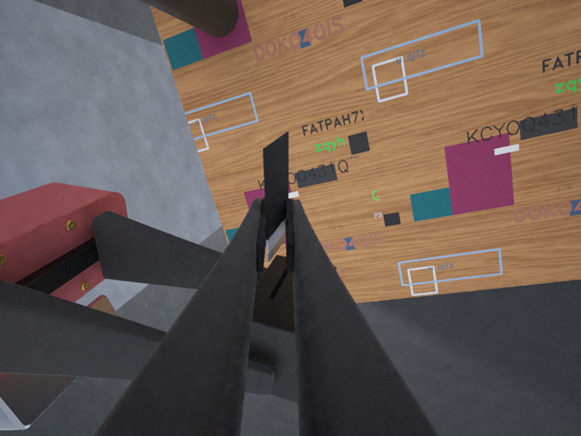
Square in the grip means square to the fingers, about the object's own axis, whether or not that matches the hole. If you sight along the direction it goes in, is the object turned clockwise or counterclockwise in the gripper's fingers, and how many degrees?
Clockwise, 23 degrees
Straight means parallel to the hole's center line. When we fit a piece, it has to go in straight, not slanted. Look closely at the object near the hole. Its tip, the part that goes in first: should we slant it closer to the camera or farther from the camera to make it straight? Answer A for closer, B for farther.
A
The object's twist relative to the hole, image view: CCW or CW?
CW
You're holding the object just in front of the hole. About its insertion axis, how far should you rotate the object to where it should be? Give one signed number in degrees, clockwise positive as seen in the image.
-5°
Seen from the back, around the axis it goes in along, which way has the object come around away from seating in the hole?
Clockwise
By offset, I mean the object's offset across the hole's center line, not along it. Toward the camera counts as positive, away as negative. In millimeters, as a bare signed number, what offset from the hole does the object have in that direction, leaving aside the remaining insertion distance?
-7
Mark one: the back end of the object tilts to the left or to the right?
left
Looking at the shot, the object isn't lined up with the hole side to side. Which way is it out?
Left
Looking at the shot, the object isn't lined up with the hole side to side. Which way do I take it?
Right
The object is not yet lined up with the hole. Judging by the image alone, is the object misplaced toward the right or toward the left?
Toward the left
